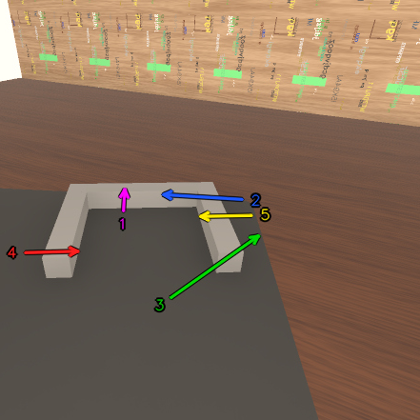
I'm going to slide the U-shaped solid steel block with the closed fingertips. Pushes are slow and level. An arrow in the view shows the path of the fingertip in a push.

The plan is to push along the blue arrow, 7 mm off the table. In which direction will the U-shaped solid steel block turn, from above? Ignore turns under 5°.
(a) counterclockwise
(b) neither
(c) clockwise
a

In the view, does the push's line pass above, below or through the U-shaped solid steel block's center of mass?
Above it

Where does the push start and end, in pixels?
From (242, 199) to (163, 194)
